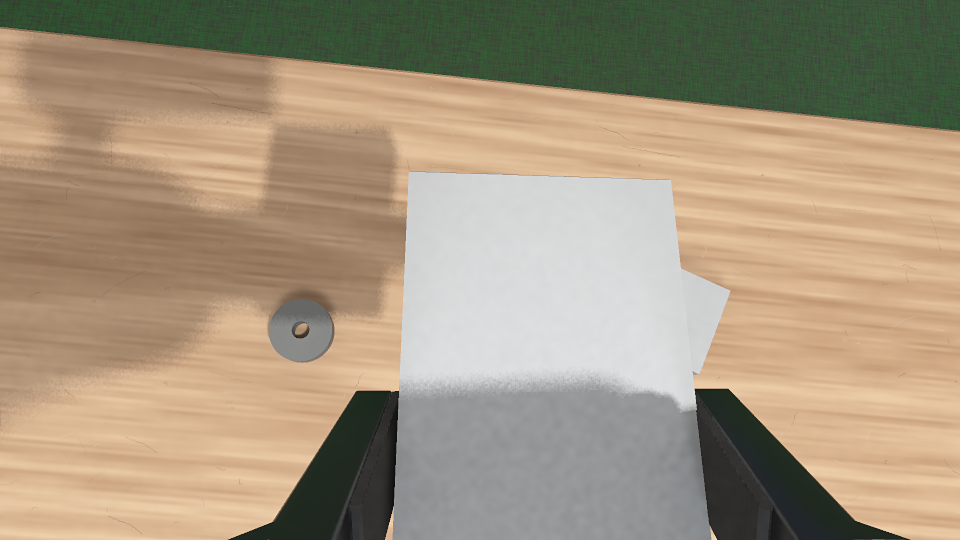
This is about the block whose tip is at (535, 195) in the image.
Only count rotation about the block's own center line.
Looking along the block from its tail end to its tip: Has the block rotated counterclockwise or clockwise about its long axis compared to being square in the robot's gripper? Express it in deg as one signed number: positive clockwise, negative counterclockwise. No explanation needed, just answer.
5

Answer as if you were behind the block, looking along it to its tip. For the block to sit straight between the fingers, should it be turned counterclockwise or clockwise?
counterclockwise

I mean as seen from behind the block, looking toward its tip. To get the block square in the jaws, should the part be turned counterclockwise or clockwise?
counterclockwise

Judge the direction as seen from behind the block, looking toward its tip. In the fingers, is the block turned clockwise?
yes
